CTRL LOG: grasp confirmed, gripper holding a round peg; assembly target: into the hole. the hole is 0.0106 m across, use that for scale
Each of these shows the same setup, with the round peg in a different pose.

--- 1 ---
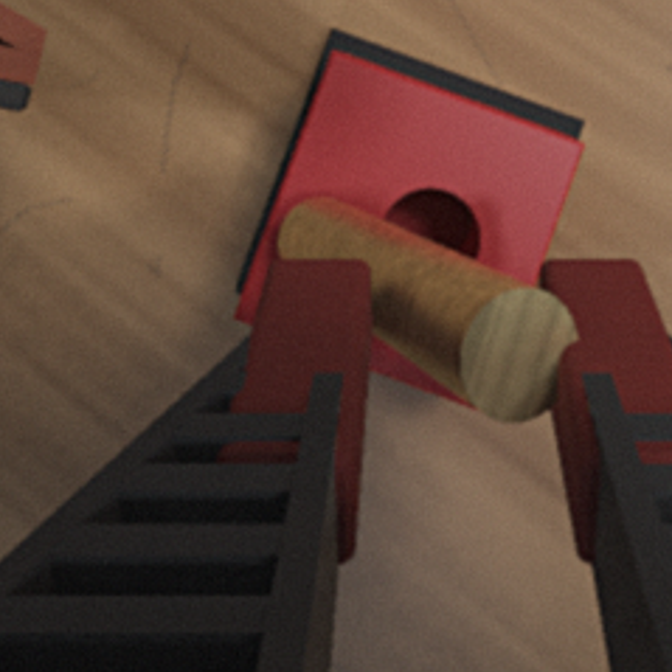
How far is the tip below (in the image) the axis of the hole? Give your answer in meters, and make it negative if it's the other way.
0.000
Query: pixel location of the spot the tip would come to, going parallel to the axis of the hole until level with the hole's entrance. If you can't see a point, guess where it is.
[323, 234]

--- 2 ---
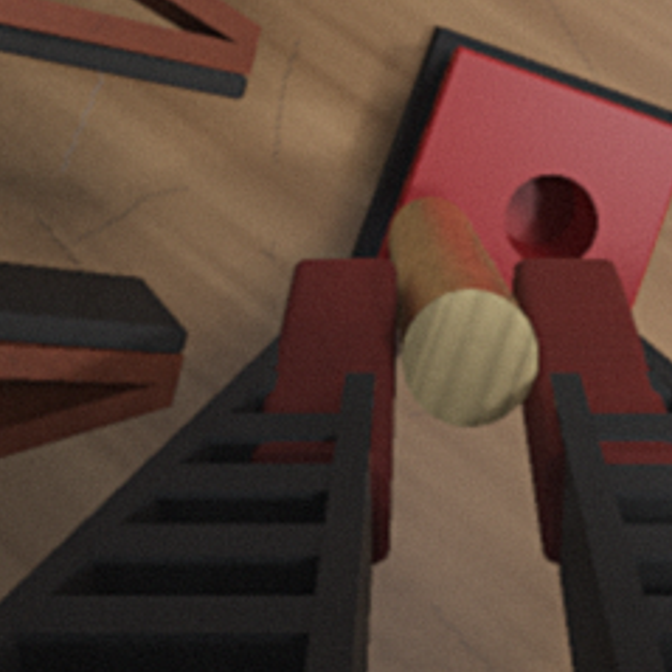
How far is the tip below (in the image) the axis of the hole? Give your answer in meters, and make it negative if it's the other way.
0.000
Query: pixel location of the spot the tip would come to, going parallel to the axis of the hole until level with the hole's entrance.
[430, 224]

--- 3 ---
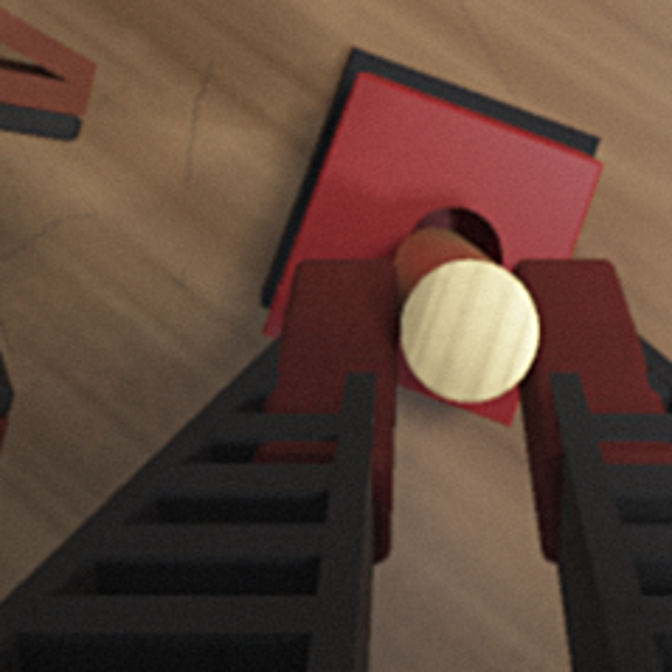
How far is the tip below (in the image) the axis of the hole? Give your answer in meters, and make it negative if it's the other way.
0.001
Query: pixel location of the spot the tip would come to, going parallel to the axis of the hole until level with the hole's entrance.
[433, 261]

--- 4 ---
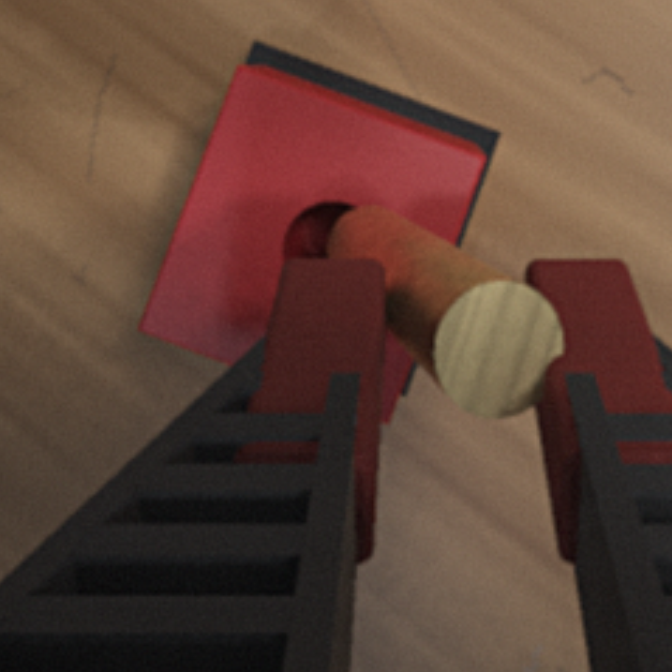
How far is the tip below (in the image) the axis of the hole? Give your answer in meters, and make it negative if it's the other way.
-0.001
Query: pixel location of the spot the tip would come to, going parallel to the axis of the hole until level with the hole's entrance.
[371, 241]

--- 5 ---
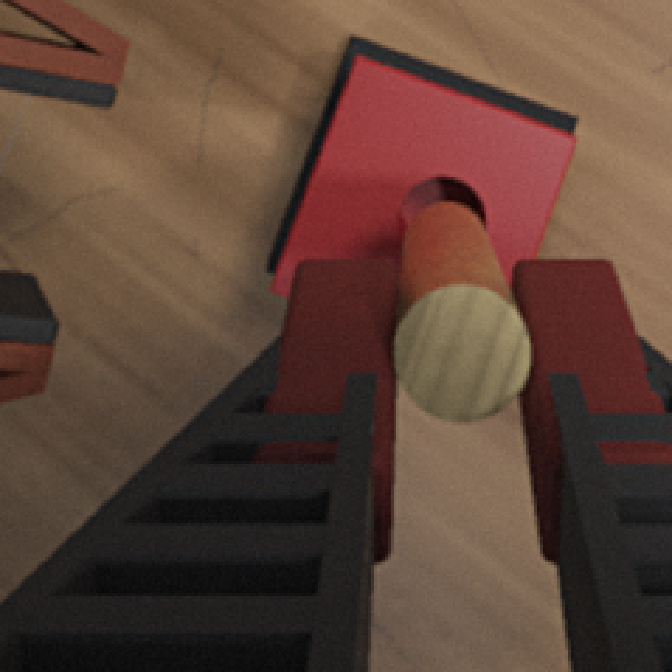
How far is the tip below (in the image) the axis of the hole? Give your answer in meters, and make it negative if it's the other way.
0.000
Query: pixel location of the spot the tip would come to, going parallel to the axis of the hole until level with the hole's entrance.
[442, 221]

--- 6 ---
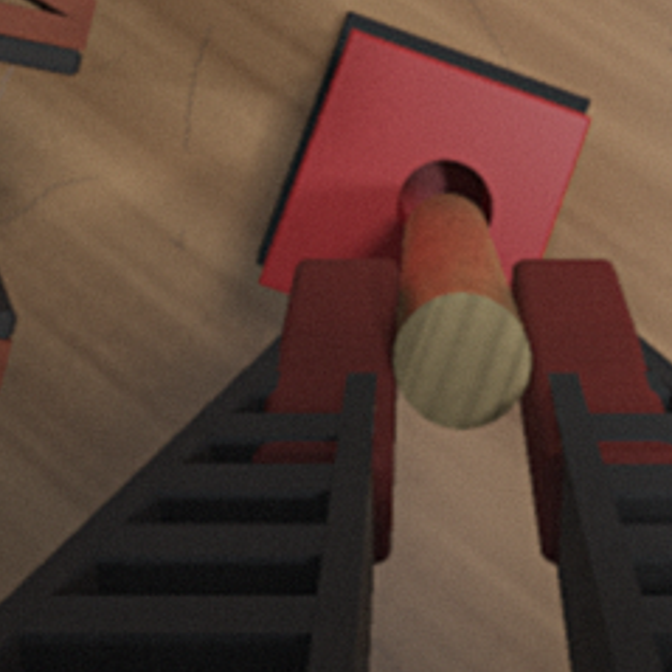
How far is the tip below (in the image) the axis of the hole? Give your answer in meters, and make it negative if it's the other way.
0.002
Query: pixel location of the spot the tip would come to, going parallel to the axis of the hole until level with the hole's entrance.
[444, 225]

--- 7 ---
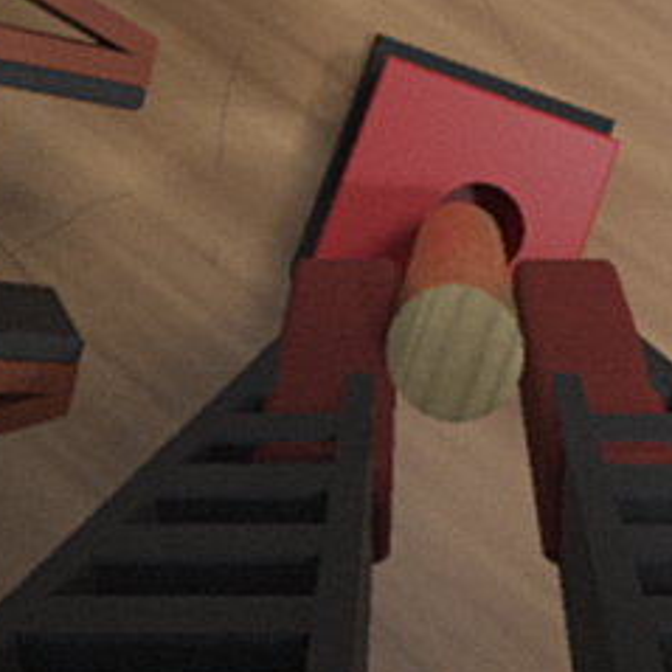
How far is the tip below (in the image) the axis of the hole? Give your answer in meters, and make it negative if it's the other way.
0.000
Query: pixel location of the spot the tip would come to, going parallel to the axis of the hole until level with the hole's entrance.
[455, 228]
